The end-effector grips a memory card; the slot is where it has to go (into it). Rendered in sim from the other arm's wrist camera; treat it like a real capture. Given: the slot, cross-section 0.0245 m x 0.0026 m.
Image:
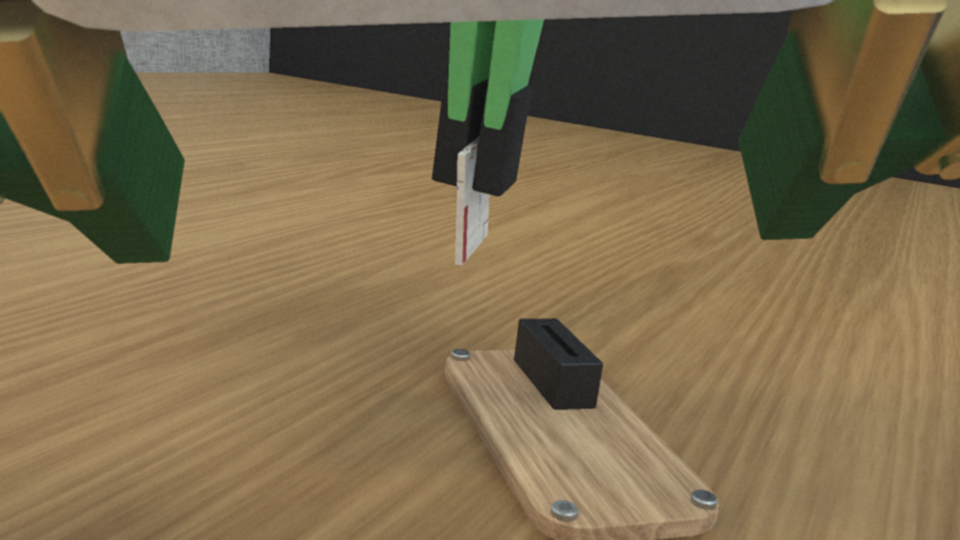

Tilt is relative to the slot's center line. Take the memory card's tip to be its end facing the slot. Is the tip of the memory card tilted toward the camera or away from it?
away

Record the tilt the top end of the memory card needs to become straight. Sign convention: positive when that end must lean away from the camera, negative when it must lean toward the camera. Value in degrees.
8°

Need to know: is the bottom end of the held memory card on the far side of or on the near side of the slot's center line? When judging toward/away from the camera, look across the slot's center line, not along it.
far side

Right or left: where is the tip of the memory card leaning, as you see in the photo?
right

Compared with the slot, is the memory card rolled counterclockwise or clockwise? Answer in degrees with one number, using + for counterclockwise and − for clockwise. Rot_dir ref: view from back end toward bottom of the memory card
-34

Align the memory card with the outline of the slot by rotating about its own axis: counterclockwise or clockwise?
counterclockwise

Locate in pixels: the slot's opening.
(559,339)

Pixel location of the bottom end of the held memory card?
(472,249)

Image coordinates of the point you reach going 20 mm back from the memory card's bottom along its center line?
(474,183)

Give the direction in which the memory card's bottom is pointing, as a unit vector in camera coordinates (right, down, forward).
[-0.04, 0.91, 0.42]

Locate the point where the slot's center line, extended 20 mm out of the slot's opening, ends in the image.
(568,274)

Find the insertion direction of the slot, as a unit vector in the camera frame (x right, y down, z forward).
[-0.11, 0.95, 0.29]

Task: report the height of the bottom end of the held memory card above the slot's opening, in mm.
23 mm

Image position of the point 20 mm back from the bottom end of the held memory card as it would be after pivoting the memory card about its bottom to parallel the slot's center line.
(479,181)

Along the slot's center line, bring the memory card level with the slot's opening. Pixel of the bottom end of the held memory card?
(464,322)

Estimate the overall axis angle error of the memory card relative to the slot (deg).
9°
